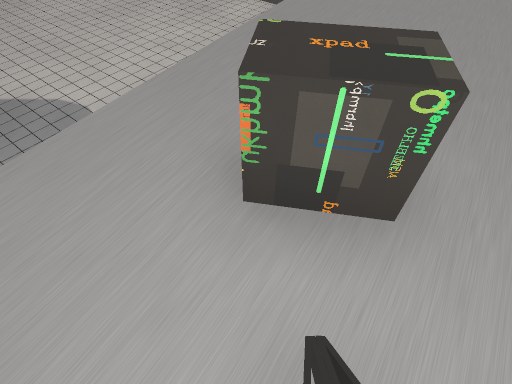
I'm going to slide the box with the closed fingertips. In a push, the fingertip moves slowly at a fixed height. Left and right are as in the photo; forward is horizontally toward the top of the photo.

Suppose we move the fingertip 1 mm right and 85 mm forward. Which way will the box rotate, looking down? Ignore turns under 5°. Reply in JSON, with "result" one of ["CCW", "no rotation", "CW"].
{"result": "CW"}
